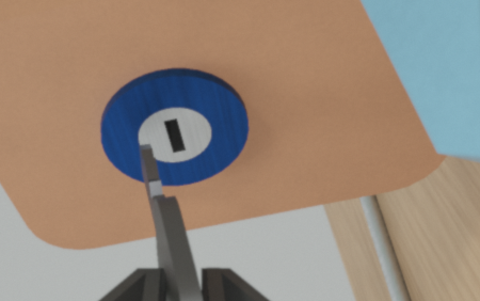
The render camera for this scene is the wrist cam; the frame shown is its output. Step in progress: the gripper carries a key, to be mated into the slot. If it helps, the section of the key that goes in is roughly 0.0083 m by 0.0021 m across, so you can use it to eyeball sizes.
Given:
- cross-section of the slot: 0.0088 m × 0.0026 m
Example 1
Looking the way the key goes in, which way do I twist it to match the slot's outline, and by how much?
Counterclockwise, 11°

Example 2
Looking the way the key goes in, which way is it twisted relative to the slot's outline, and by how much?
Clockwise, 11°

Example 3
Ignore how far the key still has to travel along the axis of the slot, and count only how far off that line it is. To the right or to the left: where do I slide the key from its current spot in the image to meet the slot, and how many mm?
To the right, 6.1 mm

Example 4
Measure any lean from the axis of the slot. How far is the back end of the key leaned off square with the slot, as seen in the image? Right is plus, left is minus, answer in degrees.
7°

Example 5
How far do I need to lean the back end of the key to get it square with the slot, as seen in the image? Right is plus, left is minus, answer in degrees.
-7°

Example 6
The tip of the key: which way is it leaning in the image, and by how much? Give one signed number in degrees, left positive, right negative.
7°

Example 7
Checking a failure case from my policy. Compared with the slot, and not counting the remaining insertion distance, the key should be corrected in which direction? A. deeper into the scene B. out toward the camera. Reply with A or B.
A
